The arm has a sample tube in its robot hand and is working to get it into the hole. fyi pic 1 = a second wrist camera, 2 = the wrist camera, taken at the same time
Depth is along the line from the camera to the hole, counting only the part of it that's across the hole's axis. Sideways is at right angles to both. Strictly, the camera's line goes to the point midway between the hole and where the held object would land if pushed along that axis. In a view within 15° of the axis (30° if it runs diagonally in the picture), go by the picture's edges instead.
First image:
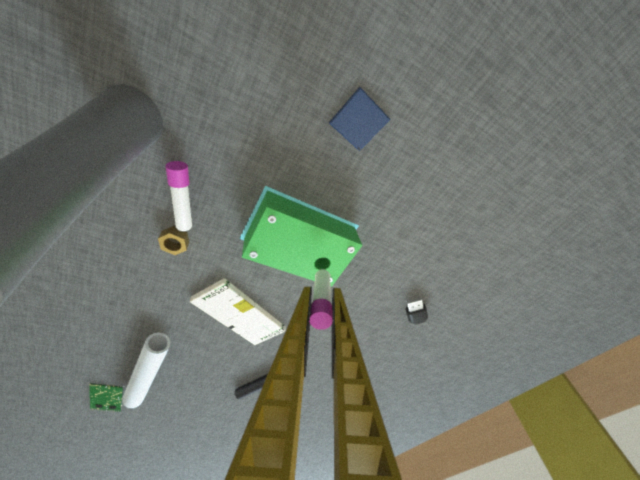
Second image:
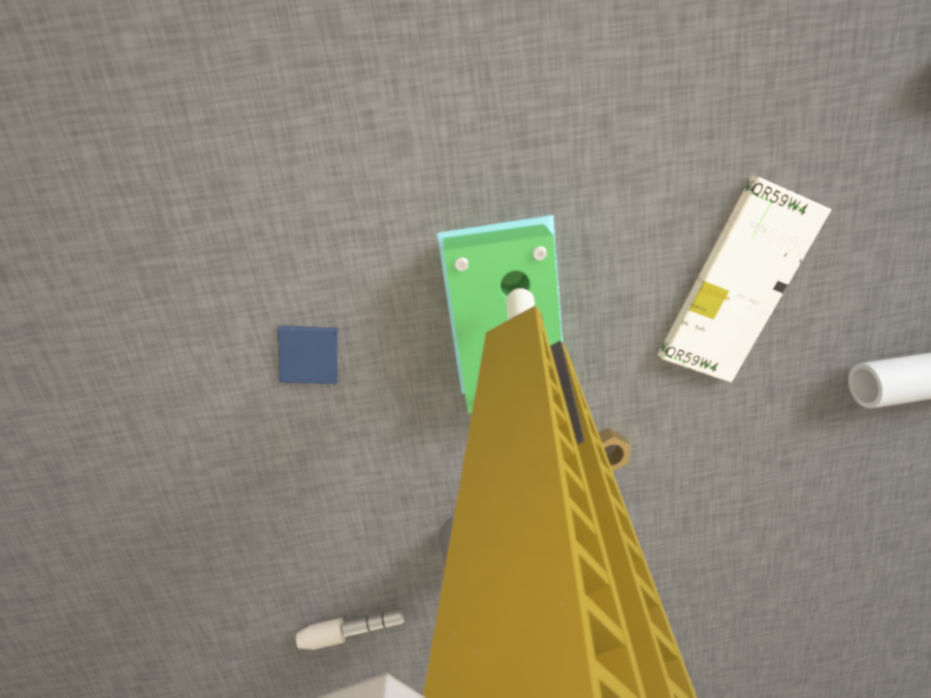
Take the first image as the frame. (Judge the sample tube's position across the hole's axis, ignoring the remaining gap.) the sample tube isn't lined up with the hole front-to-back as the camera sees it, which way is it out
forward, toward the camera

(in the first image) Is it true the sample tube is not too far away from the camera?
Yes

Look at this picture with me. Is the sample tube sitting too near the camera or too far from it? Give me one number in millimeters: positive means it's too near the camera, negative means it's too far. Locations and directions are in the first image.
+1.0 mm

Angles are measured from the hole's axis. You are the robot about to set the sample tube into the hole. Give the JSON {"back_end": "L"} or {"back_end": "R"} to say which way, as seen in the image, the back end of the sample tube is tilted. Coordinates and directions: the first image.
{"back_end": "L"}

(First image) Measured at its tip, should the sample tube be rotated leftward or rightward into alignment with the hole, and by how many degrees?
Leftward, 8°

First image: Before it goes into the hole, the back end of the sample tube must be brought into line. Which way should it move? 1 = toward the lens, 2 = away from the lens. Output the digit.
2

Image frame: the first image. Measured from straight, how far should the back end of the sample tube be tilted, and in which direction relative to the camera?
11°, away from the camera

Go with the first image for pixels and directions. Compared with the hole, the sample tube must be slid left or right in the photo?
Right
